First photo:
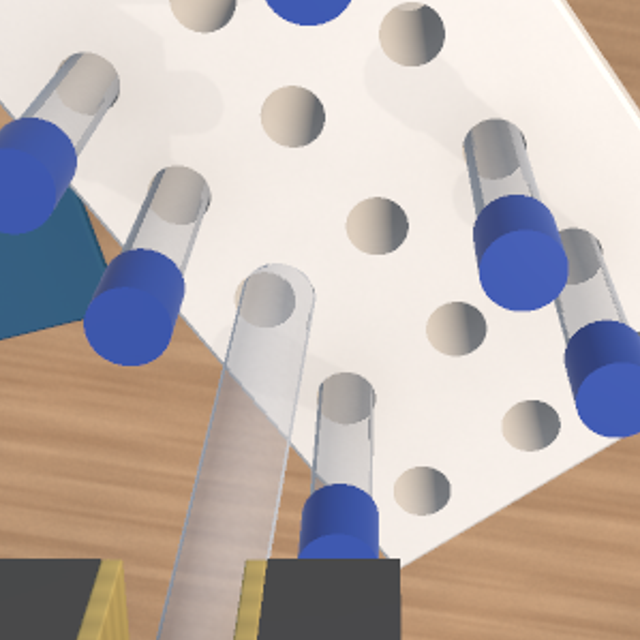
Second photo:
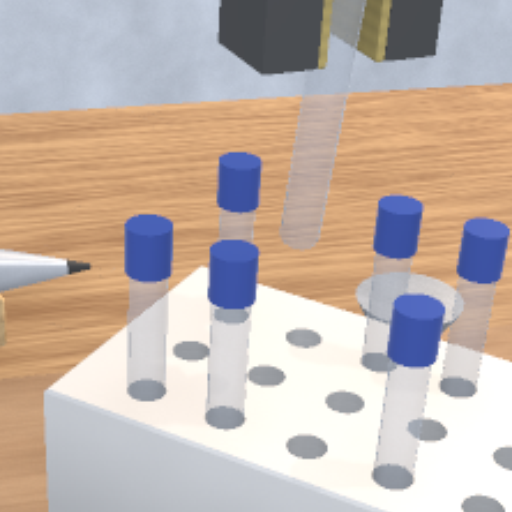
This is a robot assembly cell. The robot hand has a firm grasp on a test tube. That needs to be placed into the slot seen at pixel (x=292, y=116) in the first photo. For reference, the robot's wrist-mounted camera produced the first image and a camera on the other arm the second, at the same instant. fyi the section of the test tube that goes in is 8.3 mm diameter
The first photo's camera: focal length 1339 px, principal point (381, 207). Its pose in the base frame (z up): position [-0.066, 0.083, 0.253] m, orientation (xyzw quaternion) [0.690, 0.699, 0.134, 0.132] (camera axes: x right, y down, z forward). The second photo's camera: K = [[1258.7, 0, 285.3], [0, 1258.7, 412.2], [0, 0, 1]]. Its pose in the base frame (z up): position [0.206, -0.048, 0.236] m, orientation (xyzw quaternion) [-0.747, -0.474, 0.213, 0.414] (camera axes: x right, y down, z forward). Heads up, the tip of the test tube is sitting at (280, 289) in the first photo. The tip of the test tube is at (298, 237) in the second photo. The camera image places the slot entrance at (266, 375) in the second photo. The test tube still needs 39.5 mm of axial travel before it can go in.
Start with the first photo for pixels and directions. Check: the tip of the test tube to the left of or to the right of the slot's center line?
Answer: Right

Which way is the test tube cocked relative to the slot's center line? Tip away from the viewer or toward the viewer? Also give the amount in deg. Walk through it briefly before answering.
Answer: If it were straight, the test tube would be seen about 25° from end-on
It's seen about 41° from end-on
Its back end leans 41 - 25 = 16° away from the viewer, so its tip points toward the viewer
=> 16 degrees toward

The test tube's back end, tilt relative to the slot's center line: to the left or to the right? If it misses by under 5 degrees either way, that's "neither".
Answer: neither

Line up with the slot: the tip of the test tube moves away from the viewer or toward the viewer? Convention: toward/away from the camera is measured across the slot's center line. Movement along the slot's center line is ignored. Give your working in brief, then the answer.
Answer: The first photo: tip at (280, 289), slot at (292, 116)
The second photo: tip at (298, 237), slot at (266, 375)
Let g be the gap along the axis, d the offset away from the first photo's camera, and s the offset to the right in the first photo
s ≈ 2.3 mm
In the first photo it looks 19.4 mm out along the axis: 0.31 g + 0.95 d - 0.02 s = 19.4
In the second photo it looks 29.7 mm out along the axis: 0.84 g - 0.51 d + 0.18 s = 29.7
Solving: g = 39.5 mm, d = 7.6 mm
=> Toward
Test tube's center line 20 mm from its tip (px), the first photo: (253, 415)
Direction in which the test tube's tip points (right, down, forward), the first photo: [0.08, -0.59, 0.80]
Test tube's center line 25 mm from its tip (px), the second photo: (316, 142)
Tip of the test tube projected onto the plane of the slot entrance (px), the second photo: (285, 392)
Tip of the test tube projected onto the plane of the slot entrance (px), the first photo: (299, 169)

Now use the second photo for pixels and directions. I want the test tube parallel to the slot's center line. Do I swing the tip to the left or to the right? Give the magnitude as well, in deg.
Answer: 4 degrees right
